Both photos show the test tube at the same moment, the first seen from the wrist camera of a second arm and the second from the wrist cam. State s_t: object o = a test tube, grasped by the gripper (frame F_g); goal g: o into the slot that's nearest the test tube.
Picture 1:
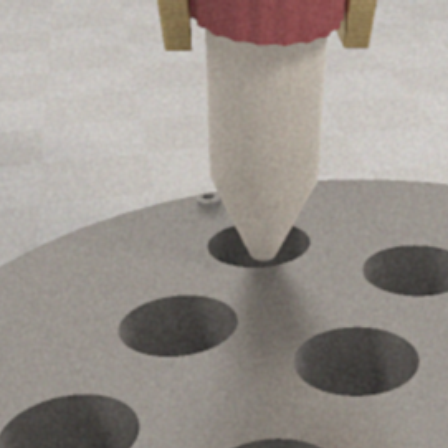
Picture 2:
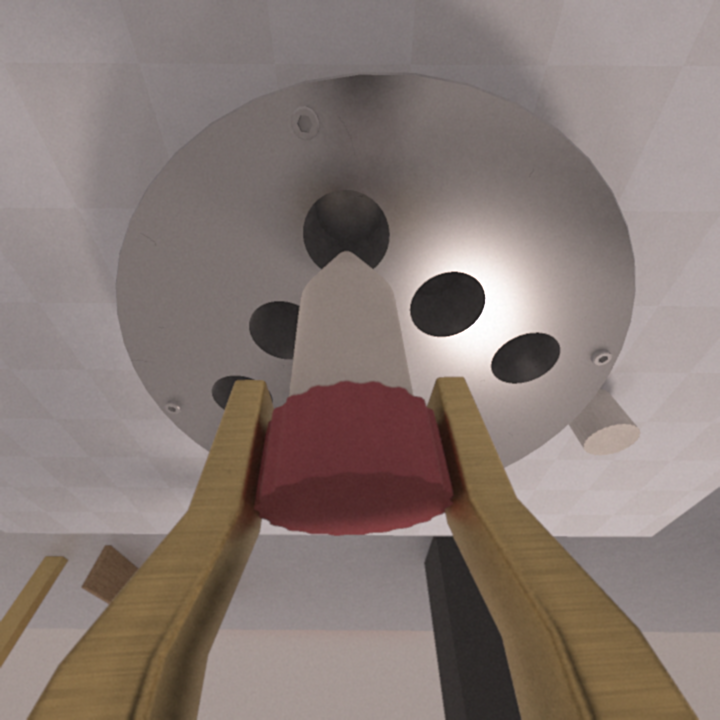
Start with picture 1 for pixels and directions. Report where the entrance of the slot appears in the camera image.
(259, 243)
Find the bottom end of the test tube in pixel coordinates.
(262, 253)
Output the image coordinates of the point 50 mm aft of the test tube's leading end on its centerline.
(266, 59)
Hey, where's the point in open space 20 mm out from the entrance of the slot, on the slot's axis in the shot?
(253, 169)
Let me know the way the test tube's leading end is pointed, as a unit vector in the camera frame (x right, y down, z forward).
[-0.08, 0.72, 0.69]
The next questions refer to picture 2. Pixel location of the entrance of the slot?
(346, 237)
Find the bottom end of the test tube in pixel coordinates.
(346, 260)
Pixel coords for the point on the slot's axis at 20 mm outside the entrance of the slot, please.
(343, 264)
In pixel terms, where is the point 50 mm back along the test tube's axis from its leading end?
(351, 389)
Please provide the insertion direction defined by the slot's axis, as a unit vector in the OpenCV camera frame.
[0.00, -0.63, 0.77]
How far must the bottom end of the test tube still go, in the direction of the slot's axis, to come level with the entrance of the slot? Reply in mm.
0.7 mm
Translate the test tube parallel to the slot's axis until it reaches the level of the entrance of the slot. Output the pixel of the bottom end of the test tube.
(346, 259)
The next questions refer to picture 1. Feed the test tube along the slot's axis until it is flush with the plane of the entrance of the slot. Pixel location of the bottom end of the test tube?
(263, 255)
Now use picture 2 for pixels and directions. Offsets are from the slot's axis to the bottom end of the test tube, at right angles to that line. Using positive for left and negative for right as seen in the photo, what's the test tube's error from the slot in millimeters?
-0.7 mm
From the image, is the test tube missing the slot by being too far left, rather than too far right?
No
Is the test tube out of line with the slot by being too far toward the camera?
No
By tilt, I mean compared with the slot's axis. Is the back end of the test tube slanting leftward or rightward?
It slants rightward.
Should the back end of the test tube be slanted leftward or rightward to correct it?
It should be slanted leftward.
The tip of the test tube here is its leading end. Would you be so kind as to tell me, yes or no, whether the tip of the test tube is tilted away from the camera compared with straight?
No
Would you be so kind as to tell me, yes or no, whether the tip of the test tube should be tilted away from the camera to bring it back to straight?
Yes
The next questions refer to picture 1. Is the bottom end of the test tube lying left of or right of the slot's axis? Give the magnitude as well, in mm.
right, 0.8 mm
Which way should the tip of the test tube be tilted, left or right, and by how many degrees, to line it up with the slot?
Right, 4 degrees
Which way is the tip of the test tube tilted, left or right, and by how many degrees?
Left, 4 degrees
